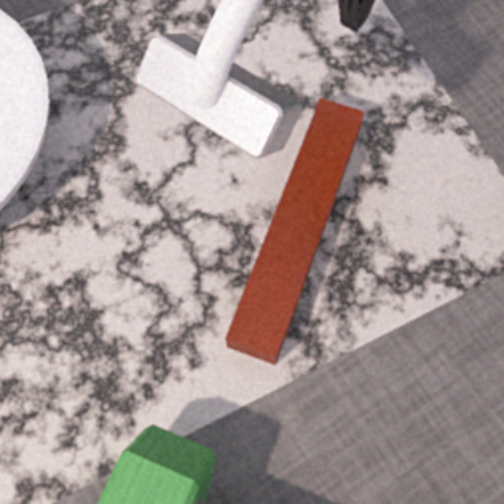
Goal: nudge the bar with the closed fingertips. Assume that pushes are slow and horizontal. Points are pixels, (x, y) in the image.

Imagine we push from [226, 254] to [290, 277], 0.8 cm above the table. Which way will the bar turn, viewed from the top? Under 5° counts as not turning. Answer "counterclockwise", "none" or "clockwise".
counterclockwise

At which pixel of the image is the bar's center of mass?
[299, 223]

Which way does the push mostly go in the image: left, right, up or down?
right
